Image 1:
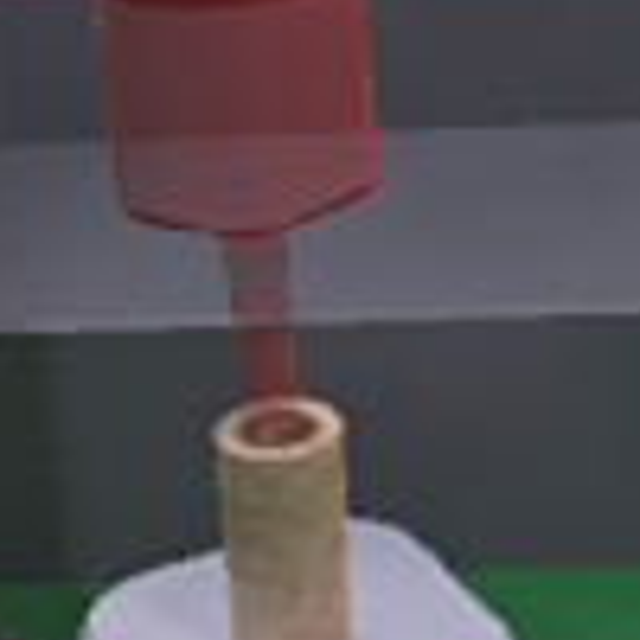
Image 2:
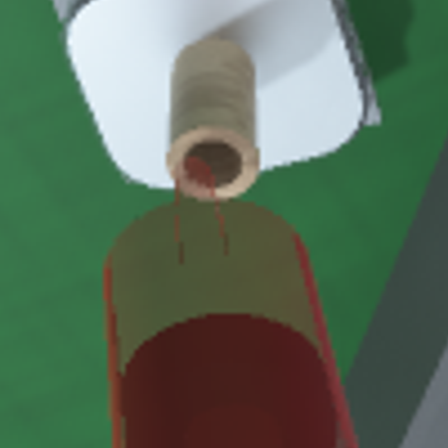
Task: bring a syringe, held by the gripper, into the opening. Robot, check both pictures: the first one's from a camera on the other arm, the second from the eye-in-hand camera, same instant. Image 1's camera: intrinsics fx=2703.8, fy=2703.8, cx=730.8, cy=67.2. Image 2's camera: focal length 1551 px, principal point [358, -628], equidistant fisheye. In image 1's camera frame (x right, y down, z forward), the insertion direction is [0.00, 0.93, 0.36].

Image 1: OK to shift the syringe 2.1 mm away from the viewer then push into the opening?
Not yet. Tilt the syringe's tail end 5° toward the viewer, pivoting on its tip. Then make that move, and guide it straight in.
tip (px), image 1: [271, 414]
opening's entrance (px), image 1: [278, 428]
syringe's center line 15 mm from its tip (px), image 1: [252, 219]
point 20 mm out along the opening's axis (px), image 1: [260, 178]
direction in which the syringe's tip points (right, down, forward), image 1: [0.04, 0.96, 0.28]
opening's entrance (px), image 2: [212, 164]
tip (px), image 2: [192, 172]
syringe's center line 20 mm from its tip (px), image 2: [210, 294]
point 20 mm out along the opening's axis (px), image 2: [212, 287]
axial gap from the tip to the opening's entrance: 2.3 mm
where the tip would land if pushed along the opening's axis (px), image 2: [192, 159]
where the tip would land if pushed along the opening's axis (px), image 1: [273, 442]

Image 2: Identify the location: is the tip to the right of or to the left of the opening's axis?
left

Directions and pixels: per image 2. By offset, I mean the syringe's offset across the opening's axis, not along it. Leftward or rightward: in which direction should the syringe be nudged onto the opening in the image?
Rightward
